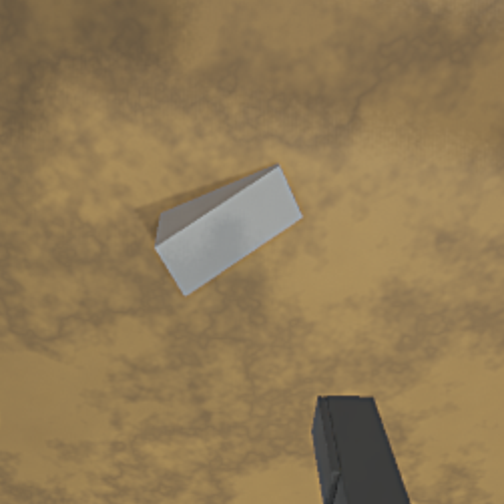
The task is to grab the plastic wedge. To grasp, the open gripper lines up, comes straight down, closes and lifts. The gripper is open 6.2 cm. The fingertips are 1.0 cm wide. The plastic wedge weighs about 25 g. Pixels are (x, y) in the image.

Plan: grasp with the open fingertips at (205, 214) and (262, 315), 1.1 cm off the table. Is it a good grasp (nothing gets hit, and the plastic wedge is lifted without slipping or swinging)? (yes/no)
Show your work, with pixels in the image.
Way in: a finger hits the plastic wedge at (189, 224).
Answer: no
